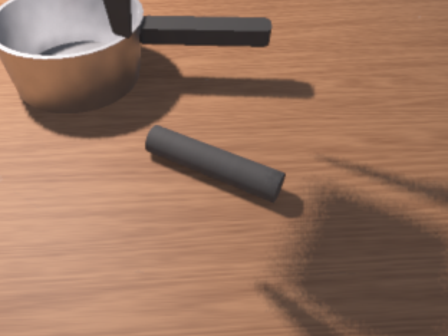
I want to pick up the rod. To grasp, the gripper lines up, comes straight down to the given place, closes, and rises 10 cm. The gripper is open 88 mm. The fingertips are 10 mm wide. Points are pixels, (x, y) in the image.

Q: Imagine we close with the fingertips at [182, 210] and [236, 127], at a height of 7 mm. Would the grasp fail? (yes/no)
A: no
